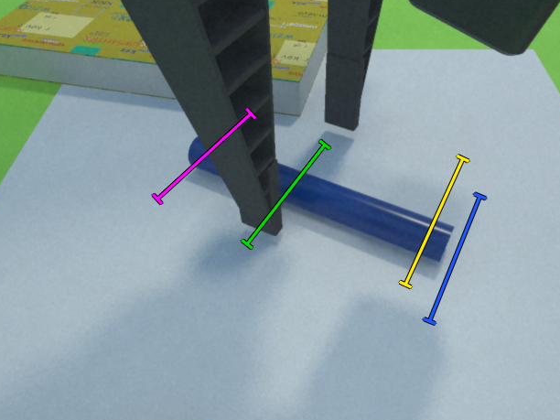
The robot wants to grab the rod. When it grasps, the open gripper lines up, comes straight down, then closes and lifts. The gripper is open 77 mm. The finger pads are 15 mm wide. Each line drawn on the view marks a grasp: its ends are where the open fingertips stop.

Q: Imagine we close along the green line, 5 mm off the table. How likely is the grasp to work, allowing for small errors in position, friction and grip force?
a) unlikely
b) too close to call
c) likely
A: c
